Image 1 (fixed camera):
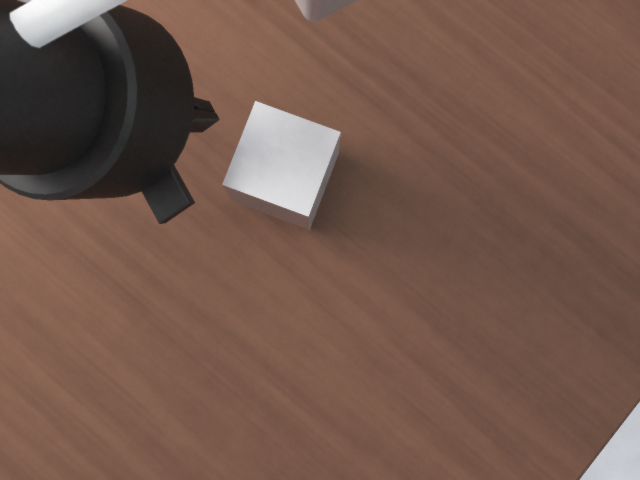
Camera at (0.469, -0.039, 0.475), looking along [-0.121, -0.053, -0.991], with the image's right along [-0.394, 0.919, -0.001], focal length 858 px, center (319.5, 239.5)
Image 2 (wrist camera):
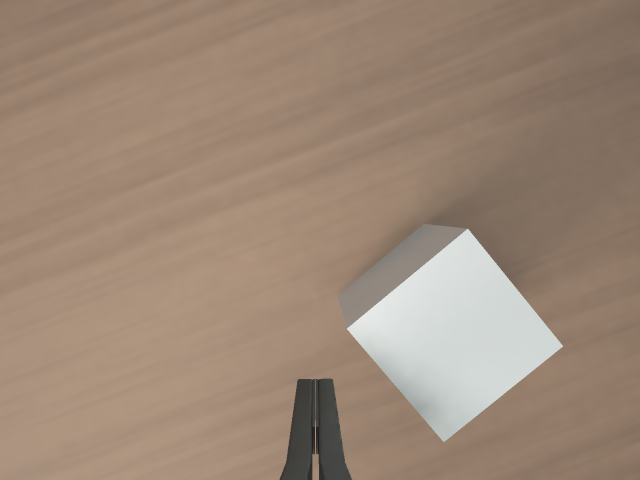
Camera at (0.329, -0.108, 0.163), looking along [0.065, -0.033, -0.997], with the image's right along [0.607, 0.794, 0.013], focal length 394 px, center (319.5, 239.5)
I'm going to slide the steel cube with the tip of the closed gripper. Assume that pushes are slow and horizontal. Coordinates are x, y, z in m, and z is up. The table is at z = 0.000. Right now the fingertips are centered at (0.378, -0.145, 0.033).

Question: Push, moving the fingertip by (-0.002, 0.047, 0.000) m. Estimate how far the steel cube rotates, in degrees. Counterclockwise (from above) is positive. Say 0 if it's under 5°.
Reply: -31

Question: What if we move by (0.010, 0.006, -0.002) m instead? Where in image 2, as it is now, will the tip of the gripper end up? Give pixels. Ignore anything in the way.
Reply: (346, 402)

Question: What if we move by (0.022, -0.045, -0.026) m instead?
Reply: (260, 468)

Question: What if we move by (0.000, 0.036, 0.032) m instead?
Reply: (425, 366)

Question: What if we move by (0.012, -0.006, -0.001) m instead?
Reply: (322, 427)

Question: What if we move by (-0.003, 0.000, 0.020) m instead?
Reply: (309, 416)
